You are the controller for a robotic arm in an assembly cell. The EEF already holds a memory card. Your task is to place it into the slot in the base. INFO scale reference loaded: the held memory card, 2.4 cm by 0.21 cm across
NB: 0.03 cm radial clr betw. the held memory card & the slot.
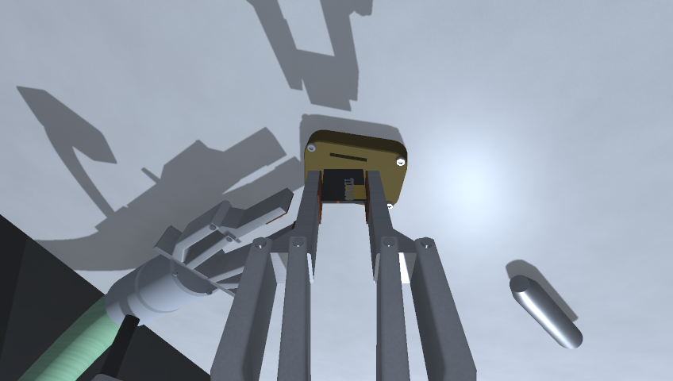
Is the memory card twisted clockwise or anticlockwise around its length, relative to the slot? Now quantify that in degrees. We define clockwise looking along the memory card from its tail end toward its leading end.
Anticlockwise, 5°

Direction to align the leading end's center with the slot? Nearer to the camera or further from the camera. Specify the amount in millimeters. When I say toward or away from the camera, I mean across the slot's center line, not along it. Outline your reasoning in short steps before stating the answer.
Leading end at (343, 170), slot at (348, 157)
Gap along the axis ≈ 16.5 mm
Pushed straight in, it lands at (347, 154)
Its miss has a component of 2.3 px nearer to the camera
Scale that way ≈ 1.24 px/mm
Offset = 2.3 / 1.24 = 1.9 mm
So: Further, 1.9 mm

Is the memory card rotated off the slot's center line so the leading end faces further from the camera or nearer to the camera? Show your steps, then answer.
Leading end at (343, 170)
30 mm back along its center line: (343, 200)
If it were straight, that would be at (334, 205)
The difference has a component of 6.1 px nearer to the camera
At about 1.3 px/mm, that's 6.1 / 1.3 = 4.7 mm
Its tail end leans asin(4.7 / 30) = 9° that way, so its leading end points further from the camera
So: Further

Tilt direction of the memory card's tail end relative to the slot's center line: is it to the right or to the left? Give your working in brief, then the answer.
Leading end at (343, 170)
30 mm back along its center line: (343, 200)
If it were straight, that would be at (334, 205)
The difference has a component of 7.2 px to the right
At about 1.87 px/mm, that's 7.2 / 1.87 = 3.9 mm
Its tail end leans asin(3.9 / 30) = 7° that way, so its leading end points to the left
So: Right
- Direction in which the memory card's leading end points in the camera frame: [0.00, -0.58, 0.81]
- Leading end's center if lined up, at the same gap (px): (344, 173)
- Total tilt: 12°
